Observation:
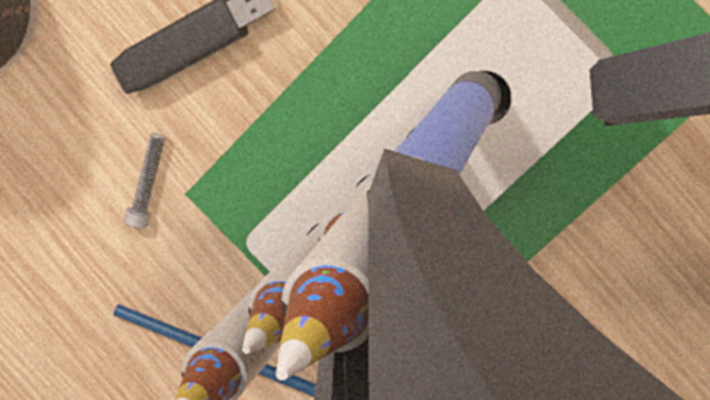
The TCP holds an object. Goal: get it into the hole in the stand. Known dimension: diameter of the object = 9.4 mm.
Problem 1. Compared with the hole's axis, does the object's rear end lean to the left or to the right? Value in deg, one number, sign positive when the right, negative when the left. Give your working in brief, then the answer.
Leading end at [475, 94]
50 mm back along its center line: [437, 150]
If it were straight, that would be at [442, 133]
The difference has a component of 5.3 px to the left
At about 6.71 px/mm, that's 5.3 / 6.71 = 0.8 mm
Its rear end leans asin(0.8 / 50) = 1° that way, so its leading end points to the right
=> -1

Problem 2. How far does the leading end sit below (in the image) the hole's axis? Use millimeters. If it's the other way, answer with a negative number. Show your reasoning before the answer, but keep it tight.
Leading end at [475, 94], hole at [483, 97]
Gap along the axis ≈ 0.4 mm
Pushed straight in, it lands at [476, 94]
Its miss has a component of 3.0 px toward the top of the picture
Scale that way ≈ 5.32 px/mm
Offset = 3.0 / 5.32 = 0.6 mm
=> -0.6

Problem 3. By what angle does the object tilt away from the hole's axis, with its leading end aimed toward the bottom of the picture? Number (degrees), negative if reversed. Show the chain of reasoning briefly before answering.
Leading end at [475, 94]
50 mm back along its center line: [437, 150]
If it were straight, that would be at [442, 133]
The difference has a component of 17.3 px toward the bottom of the picture
At about 6.64 px/mm, that's 17.3 / 6.64 = 2.6 mm
Its rear end leans asin(2.6 / 50) = 3° that way, so its leading end points toward the top of the picture
=> -3
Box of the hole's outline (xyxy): [456, 70, 511, 125]
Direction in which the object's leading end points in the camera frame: [0.25, -0.26, 0.93]
